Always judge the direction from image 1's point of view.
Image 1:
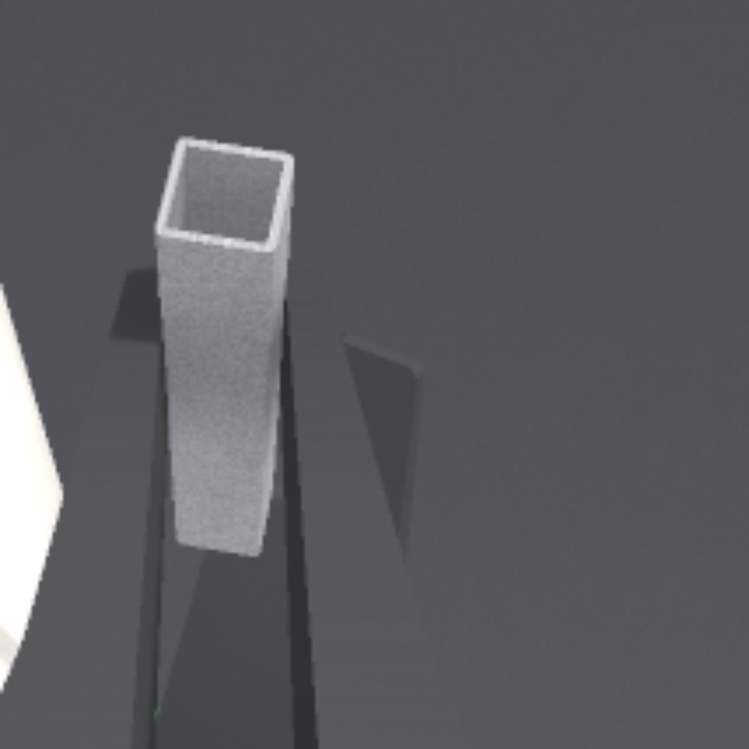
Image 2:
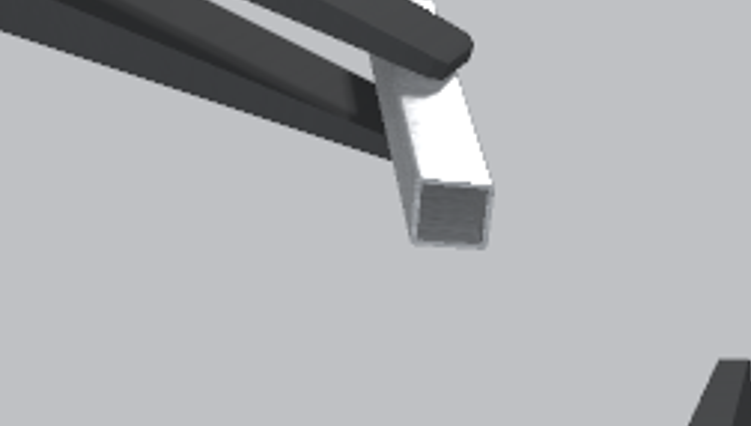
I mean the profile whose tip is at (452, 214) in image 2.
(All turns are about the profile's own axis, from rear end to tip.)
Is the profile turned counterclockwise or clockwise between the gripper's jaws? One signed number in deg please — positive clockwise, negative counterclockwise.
11

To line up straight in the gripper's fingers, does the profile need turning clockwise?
no
